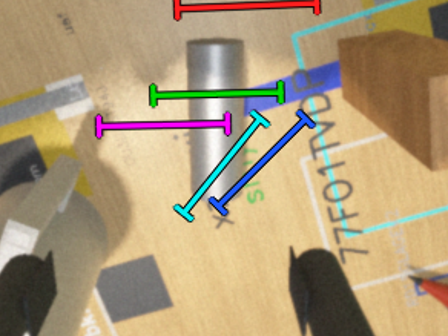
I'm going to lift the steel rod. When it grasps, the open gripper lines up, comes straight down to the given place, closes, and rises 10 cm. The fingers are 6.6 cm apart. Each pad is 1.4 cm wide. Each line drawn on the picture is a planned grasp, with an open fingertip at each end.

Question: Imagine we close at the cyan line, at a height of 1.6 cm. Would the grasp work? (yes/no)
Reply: no
